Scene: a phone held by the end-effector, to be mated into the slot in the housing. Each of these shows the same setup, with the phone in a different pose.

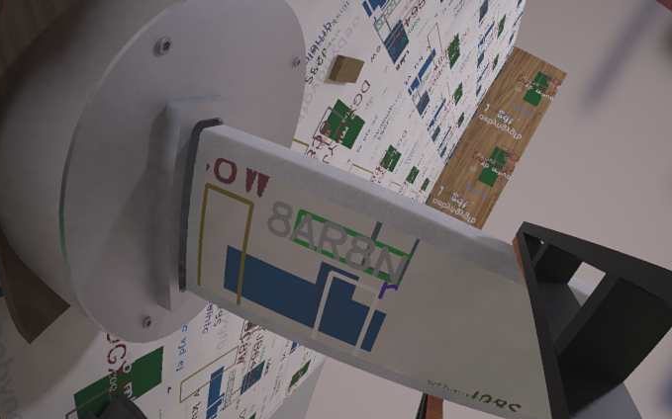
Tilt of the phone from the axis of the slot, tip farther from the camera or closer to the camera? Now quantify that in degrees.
0°

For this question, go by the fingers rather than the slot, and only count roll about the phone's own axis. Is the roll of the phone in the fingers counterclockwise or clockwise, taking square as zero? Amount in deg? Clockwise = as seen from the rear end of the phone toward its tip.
0°
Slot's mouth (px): [194, 210]

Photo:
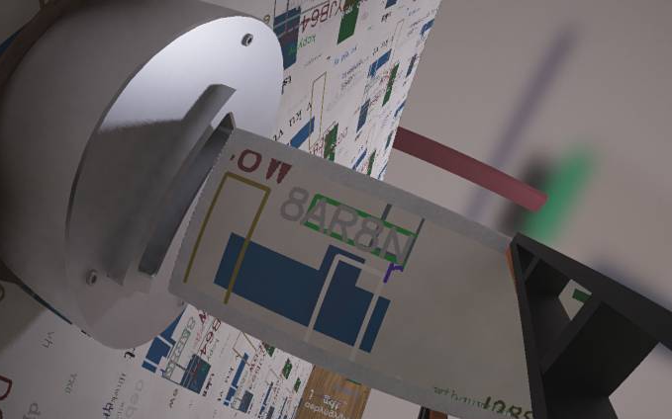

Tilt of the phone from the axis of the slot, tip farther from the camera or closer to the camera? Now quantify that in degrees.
Farther, 9°

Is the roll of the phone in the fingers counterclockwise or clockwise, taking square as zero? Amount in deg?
Clockwise, 31°
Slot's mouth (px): [186, 192]

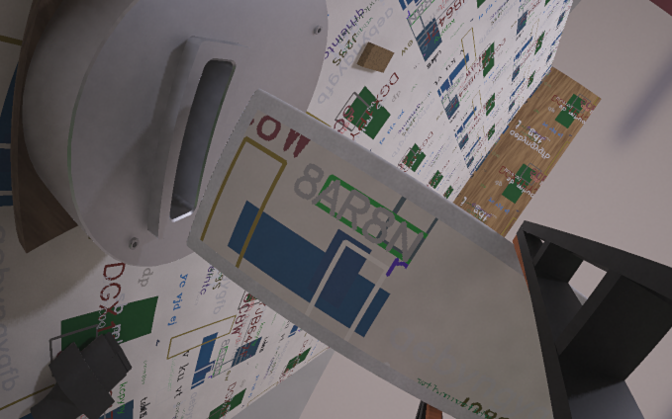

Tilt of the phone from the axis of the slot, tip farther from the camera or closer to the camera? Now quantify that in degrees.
Closer, 1°

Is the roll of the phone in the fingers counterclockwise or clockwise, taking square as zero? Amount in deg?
Clockwise, 15°
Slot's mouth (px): [196, 143]

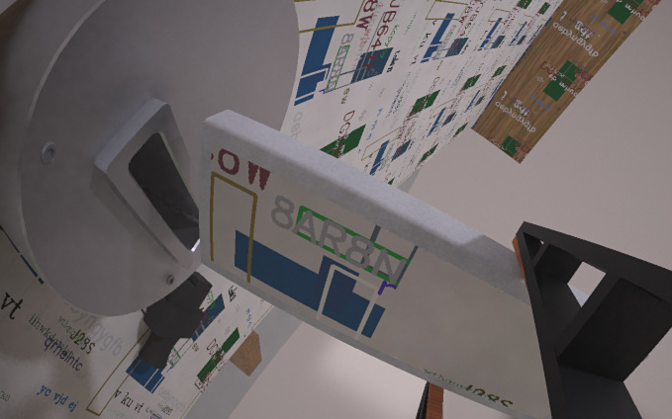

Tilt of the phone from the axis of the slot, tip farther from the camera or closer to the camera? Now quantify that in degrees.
0°

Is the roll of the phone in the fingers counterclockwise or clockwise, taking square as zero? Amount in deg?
Counterclockwise, 12°
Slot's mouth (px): [175, 202]

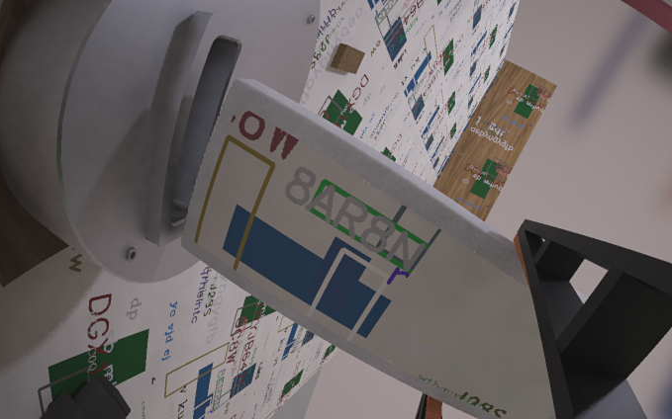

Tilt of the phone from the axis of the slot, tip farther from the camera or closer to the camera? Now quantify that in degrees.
Closer, 3°

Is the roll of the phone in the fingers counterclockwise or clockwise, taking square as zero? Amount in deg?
Clockwise, 2°
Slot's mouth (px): [199, 133]

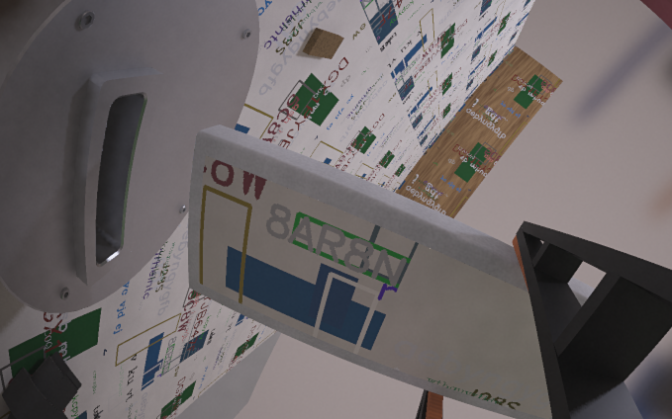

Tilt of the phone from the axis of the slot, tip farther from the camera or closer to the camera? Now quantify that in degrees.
Farther, 7°

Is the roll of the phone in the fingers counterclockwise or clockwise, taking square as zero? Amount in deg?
Counterclockwise, 4°
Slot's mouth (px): [114, 186]

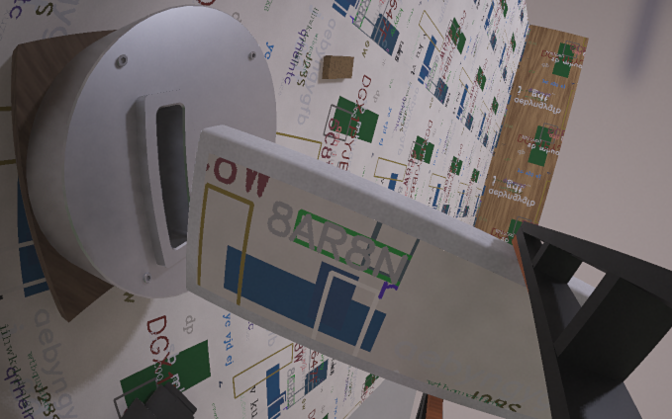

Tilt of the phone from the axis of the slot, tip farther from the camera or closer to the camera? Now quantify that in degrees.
Closer, 13°

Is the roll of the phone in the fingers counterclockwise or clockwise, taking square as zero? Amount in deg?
0°
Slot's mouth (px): [174, 178]

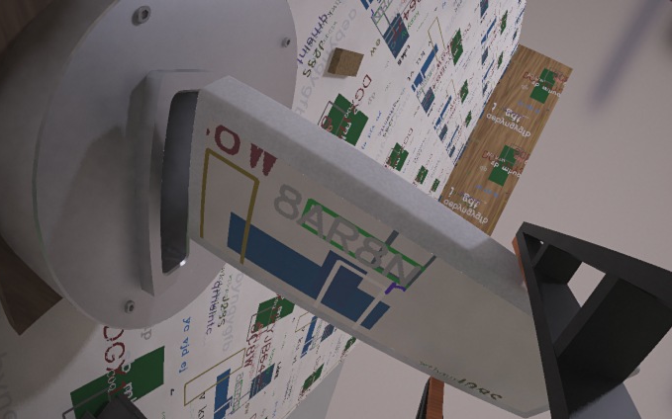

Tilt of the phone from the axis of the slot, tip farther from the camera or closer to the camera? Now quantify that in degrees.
Closer, 10°

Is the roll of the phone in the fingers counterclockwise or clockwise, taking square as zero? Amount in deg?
Counterclockwise, 19°
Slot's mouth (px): [177, 187]
